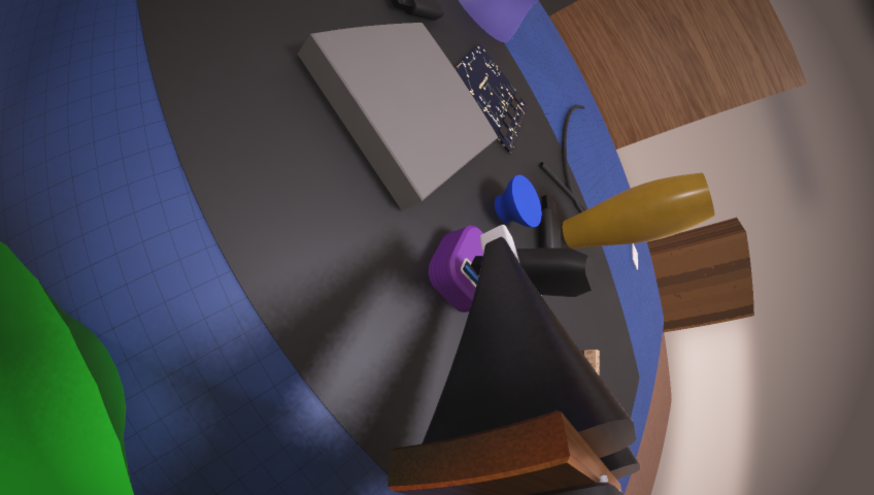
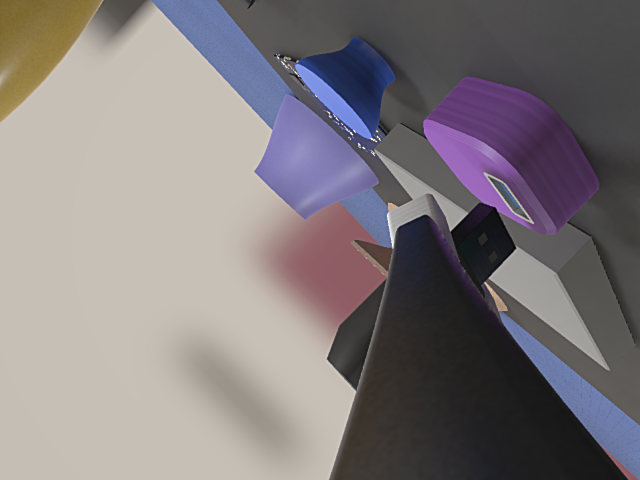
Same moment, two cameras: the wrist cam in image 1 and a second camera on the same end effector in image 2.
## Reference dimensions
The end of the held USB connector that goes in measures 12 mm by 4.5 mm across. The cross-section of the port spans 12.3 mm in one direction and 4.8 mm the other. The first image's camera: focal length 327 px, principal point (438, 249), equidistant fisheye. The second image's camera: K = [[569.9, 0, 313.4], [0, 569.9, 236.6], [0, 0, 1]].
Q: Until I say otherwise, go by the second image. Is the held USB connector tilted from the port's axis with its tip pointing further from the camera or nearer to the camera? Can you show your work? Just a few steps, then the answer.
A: If it were straight, the held USB connector would be seen about 79° from end-on
It's seen about 67° from end-on
Its rear end leans 79 - 67 = 12° nearer to the camera, so its tip points further from the camera
So: Further
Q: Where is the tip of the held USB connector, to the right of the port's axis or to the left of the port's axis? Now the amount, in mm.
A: Right, 2.1 mm
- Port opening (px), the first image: (473, 275)
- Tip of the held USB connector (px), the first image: (479, 270)
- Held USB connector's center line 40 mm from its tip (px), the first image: (582, 273)
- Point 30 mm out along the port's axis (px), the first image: (541, 259)
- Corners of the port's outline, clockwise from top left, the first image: (466, 260), (484, 280), (480, 289), (462, 269)
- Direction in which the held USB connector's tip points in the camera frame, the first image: [-0.71, 0.02, 0.70]
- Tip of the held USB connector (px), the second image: (498, 225)
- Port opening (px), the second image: (509, 198)
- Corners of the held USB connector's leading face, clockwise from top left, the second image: (479, 201), (496, 206), (517, 248), (501, 241)
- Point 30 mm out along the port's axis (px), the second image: (404, 308)
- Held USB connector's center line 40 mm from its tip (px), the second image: (357, 370)
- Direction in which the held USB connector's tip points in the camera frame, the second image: [0.71, -0.68, 0.16]
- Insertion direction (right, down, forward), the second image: [0.68, -0.73, -0.04]
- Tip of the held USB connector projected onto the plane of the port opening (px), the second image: (516, 206)
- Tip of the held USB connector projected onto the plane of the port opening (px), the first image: (469, 273)
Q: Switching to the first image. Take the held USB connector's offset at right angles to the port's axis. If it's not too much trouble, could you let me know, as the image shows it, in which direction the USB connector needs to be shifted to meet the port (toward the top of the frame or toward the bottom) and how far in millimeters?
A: Toward the bottom of the frame, 1.1 mm
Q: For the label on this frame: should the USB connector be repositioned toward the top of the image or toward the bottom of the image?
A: Bottom
